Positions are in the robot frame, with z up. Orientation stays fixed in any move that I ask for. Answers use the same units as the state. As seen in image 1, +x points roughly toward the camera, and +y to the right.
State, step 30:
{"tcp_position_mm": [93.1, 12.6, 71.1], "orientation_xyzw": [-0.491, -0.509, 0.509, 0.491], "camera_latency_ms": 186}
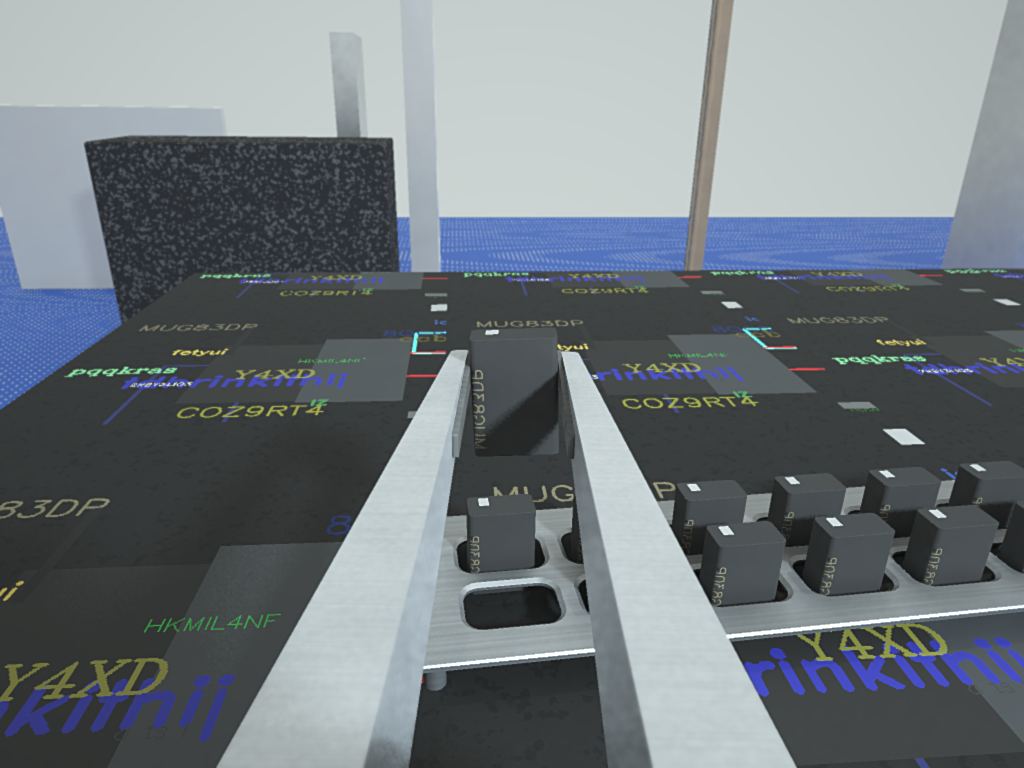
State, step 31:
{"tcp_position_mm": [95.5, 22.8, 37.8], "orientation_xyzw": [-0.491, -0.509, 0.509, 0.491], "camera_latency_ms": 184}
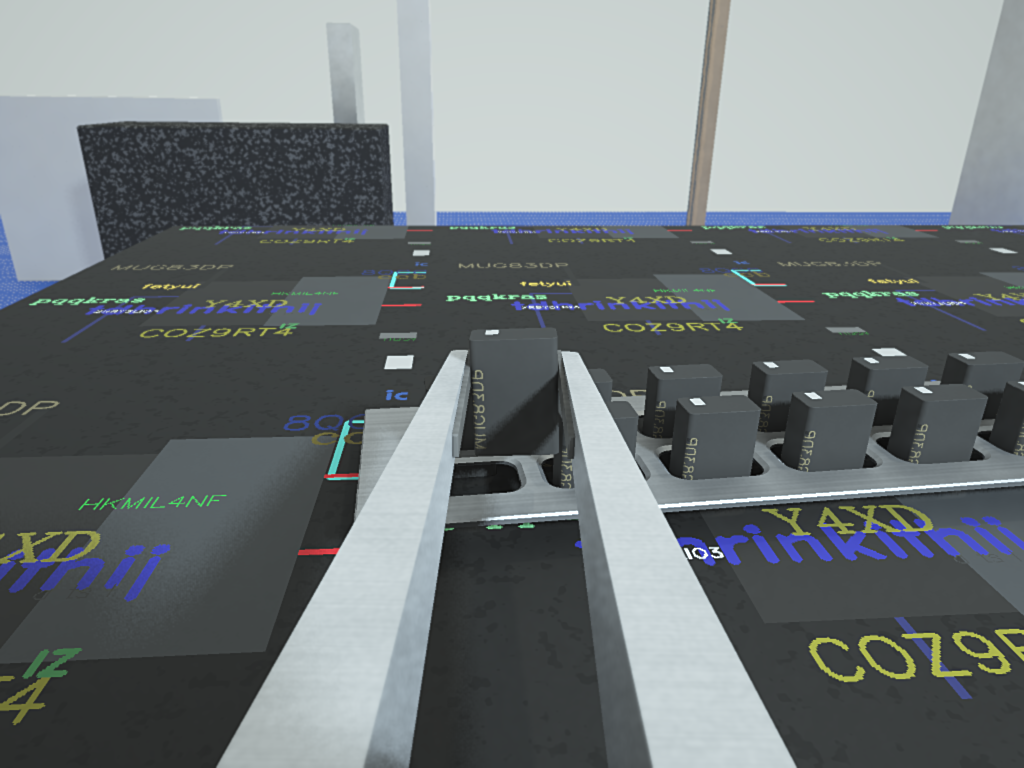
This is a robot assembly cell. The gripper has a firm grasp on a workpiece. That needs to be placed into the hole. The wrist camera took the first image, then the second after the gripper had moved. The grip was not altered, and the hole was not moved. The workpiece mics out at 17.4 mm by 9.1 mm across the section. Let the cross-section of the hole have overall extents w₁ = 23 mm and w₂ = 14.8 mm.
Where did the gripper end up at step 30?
[93.1, 12.6, 71.1]
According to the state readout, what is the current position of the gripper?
[95.5, 22.8, 37.8]
